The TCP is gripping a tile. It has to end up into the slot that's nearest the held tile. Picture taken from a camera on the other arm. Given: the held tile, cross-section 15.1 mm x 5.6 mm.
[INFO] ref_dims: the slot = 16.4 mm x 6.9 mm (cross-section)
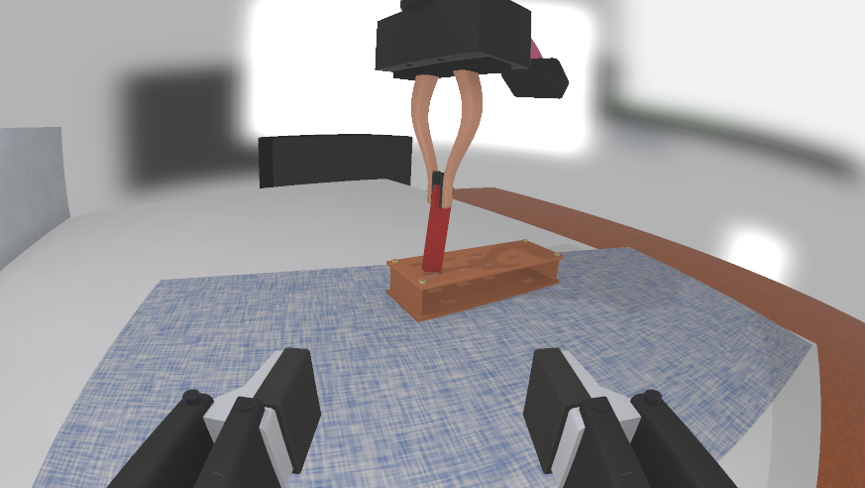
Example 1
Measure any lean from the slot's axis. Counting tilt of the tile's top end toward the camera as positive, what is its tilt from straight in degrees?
-5.9°

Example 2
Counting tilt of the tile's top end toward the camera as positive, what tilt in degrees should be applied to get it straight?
5.9°

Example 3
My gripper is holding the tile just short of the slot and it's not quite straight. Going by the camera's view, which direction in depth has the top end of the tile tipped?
Away from the camera

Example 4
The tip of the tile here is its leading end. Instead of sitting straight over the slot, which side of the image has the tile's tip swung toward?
Left
